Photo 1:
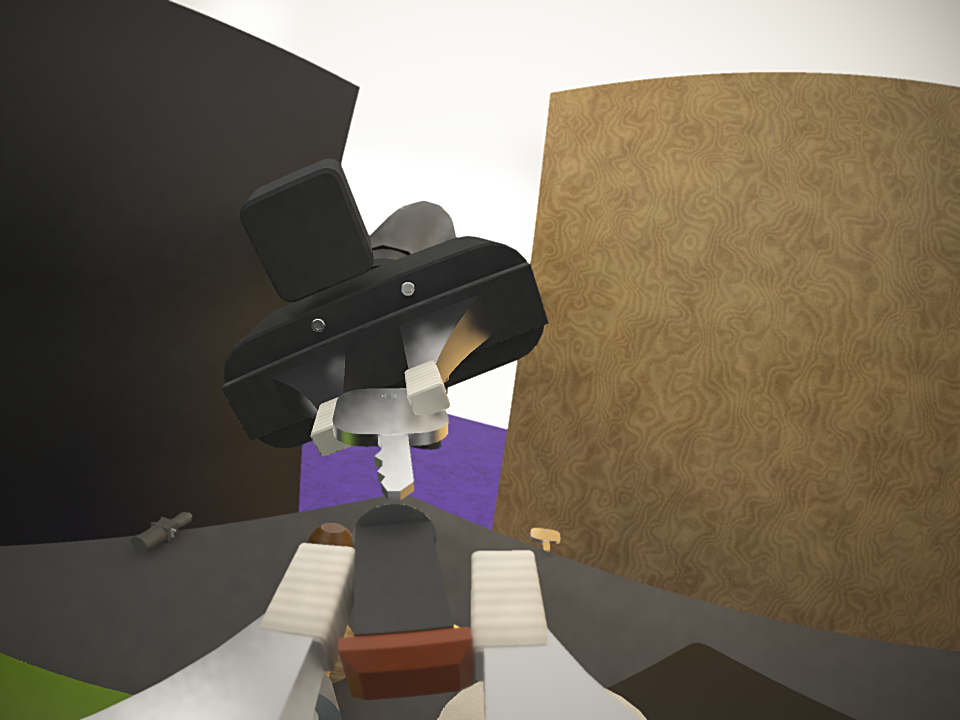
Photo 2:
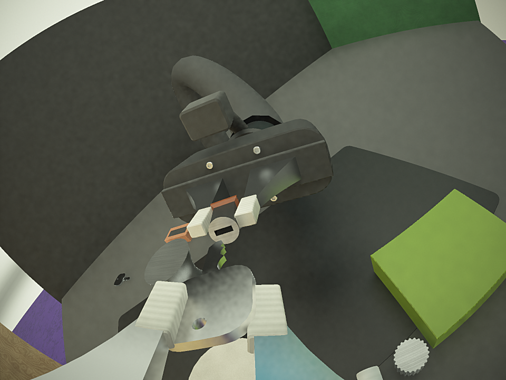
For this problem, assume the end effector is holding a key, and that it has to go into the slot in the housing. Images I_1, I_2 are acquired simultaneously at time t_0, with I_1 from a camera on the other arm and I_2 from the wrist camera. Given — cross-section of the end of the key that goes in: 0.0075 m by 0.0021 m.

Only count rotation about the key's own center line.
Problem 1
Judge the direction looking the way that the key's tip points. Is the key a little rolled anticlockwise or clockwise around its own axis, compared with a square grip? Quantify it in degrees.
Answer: 22.0 degrees anticlockwise
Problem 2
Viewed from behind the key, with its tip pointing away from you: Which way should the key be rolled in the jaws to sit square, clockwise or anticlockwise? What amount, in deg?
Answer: 22.0 degrees clockwise
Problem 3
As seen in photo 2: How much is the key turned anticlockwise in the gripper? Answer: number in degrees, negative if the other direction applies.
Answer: 22.0
